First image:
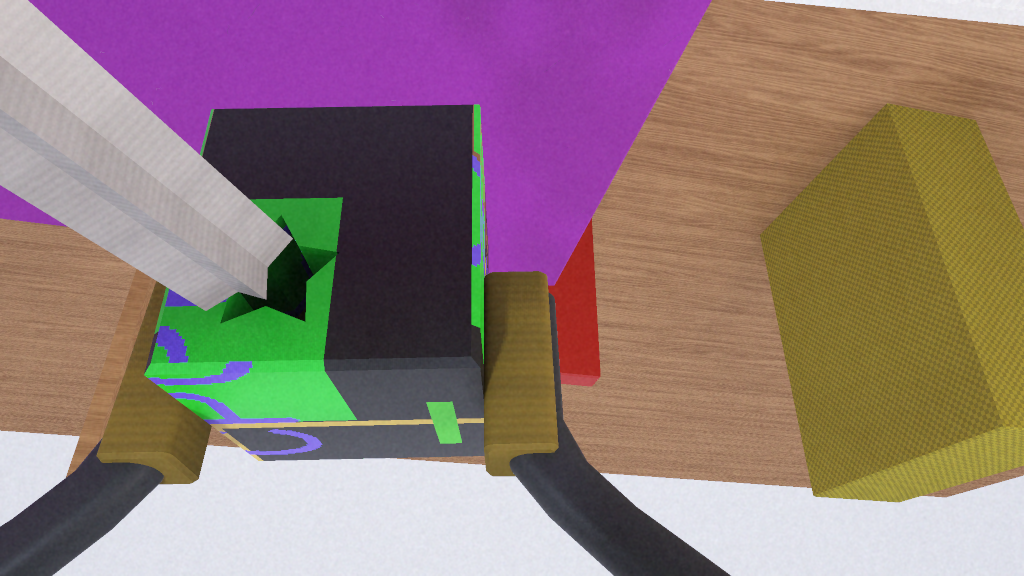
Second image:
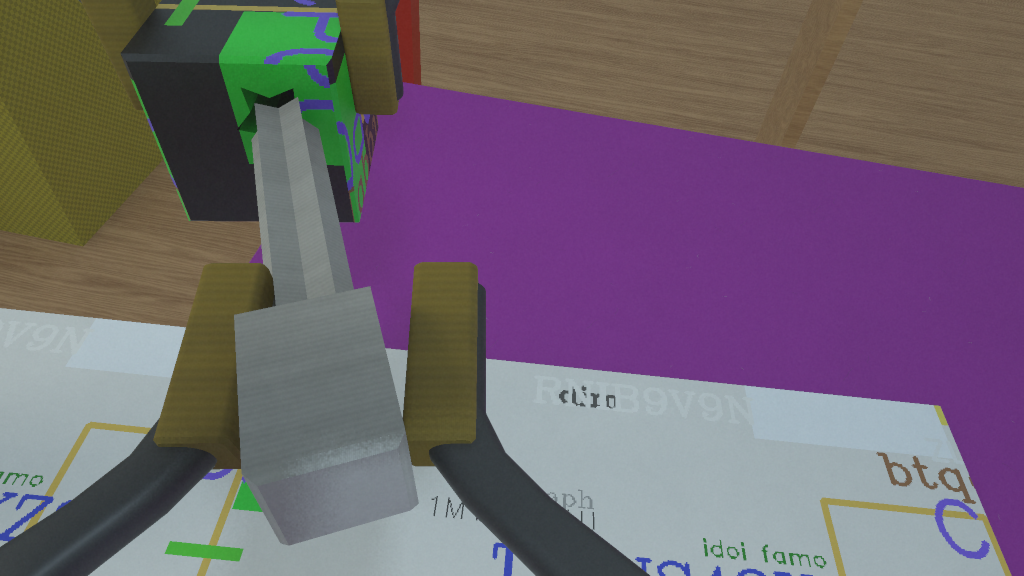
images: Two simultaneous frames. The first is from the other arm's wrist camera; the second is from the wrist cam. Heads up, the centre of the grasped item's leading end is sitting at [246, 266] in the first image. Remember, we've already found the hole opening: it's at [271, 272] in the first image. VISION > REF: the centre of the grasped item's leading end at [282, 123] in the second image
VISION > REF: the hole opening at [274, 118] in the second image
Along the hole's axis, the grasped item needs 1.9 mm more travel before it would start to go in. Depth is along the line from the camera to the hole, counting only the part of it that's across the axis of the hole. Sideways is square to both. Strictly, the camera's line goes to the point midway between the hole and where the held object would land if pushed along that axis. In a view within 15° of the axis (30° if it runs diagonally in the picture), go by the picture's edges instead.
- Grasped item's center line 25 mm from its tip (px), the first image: [14, 91]
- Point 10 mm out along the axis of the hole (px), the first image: [235, 215]
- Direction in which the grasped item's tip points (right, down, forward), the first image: [0.28, 0.44, 0.85]
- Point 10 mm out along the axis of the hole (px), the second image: [260, 154]
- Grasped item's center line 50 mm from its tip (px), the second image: [318, 356]
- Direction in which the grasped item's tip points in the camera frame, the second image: [-0.31, -0.69, 0.66]
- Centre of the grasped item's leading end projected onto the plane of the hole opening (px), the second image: [285, 116]
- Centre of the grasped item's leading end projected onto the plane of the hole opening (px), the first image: [253, 276]

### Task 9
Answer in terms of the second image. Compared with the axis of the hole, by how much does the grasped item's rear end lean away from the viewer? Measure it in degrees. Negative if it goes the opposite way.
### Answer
-9

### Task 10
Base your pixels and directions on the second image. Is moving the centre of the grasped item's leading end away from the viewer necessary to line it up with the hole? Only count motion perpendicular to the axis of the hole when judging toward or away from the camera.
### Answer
Yes

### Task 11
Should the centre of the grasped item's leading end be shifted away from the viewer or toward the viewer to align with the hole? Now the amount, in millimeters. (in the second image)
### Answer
Away, 1 mm

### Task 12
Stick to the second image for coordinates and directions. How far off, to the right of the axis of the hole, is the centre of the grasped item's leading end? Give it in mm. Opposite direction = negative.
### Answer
+1

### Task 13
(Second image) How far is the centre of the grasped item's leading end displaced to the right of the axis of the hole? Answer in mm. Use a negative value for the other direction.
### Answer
+1

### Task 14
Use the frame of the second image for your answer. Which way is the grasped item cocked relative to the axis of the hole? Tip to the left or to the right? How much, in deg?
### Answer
Left, 14°

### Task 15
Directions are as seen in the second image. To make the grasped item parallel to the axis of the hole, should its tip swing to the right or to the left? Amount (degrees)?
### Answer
Right, 14°
